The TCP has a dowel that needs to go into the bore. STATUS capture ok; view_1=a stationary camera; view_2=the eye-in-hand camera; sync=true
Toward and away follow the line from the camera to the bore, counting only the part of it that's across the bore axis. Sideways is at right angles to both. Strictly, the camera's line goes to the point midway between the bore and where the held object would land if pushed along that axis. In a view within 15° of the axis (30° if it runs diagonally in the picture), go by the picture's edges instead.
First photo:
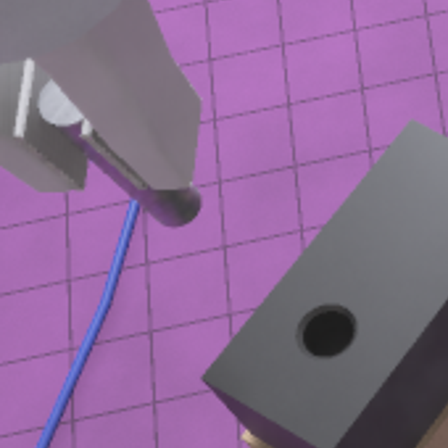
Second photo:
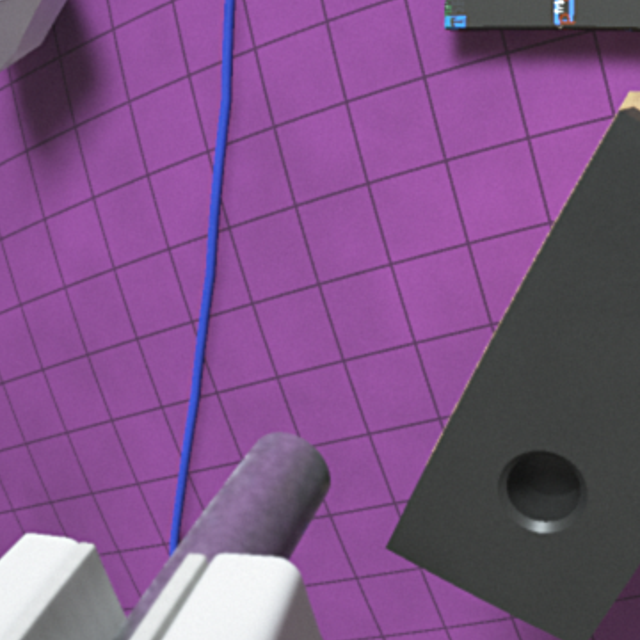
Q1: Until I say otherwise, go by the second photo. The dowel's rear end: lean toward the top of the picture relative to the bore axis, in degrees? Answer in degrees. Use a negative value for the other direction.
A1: -8
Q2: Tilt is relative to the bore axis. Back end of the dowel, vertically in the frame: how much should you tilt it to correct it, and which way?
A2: 8°, up
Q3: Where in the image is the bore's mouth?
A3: [542, 492]
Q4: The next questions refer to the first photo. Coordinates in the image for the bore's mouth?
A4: [326, 331]
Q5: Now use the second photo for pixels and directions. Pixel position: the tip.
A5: [289, 470]
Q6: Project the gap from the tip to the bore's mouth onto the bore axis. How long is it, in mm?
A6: 32.9 mm
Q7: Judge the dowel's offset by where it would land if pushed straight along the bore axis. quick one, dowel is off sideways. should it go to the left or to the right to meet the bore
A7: to the right
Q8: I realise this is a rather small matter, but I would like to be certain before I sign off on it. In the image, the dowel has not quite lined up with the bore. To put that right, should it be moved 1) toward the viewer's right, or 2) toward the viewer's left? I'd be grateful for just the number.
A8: 1
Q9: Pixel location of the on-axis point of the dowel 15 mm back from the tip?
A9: [245, 537]
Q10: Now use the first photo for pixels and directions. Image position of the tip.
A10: [177, 204]
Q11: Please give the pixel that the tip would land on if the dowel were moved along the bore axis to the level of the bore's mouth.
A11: [225, 267]
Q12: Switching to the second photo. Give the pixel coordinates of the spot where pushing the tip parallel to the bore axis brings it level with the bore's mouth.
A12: [369, 388]
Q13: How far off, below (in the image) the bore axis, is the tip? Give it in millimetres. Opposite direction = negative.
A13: -18.3
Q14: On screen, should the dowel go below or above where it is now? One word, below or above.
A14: below
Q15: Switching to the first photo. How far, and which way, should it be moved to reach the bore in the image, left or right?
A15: 10.6 mm right
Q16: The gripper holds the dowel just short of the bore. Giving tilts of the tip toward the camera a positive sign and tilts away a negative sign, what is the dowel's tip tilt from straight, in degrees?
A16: -6°
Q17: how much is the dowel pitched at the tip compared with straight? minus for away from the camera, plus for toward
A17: -6°
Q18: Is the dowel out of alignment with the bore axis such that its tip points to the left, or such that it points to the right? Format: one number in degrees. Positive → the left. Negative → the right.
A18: -5
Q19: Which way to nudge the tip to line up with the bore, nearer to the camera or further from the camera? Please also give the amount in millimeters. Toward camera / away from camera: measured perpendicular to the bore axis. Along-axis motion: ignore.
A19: nearer, 31.9 mm
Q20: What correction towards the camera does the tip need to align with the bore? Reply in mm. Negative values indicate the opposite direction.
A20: 31.9
